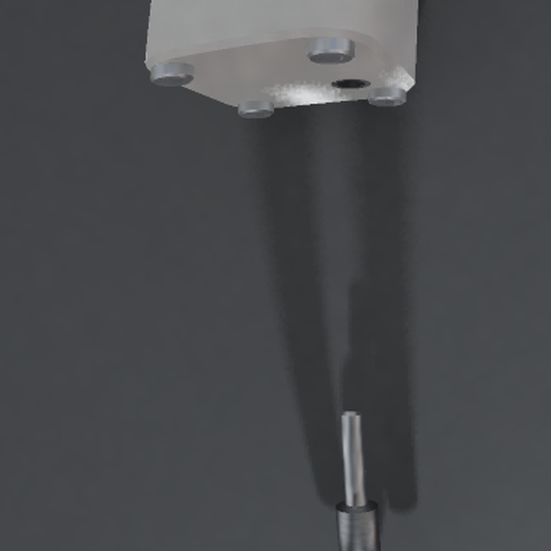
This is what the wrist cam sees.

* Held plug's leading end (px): (351, 410)
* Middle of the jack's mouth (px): (350, 83)
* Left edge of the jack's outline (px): (336, 84)
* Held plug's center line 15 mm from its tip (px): (355, 490)
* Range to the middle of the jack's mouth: 12.1 cm
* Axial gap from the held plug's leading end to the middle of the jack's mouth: 56 mm
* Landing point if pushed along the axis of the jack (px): (347, 93)
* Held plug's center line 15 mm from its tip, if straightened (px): (357, 490)

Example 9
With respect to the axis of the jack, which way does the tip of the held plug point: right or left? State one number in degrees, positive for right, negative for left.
1

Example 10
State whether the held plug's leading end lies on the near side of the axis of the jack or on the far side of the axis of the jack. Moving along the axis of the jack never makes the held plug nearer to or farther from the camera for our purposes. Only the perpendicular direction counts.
Far side
